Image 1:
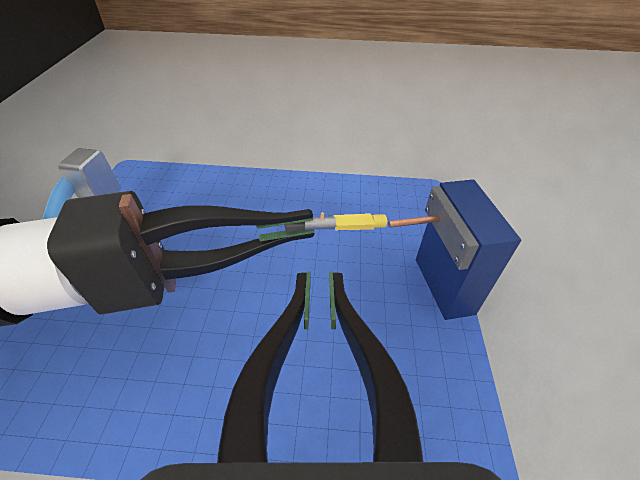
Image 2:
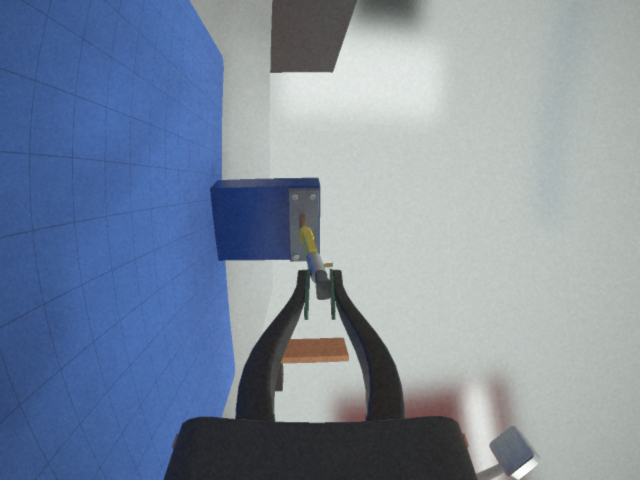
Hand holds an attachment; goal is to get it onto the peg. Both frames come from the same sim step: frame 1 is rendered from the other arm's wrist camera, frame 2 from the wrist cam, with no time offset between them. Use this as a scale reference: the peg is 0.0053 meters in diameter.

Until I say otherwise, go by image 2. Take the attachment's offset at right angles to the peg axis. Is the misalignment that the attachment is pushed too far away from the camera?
No
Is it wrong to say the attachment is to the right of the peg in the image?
No
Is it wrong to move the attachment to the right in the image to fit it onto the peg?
Yes
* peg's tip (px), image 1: [389, 224]
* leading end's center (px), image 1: [384, 220]
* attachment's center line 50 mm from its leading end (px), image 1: [322, 223]
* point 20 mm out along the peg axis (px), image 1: [364, 227]
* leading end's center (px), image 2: [304, 232]
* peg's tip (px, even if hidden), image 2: [302, 234]
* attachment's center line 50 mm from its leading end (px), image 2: [315, 265]
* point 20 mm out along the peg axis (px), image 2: [303, 246]
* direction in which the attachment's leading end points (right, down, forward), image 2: [-0.17, -0.40, 0.90]
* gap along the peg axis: 2.8 mm
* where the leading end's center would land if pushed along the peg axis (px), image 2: [304, 231]
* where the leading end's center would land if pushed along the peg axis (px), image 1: [388, 220]
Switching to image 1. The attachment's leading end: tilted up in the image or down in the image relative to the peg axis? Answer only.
down
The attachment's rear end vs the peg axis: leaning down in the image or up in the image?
up
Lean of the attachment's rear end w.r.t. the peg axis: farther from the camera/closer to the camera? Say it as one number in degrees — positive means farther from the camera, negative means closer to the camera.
-4
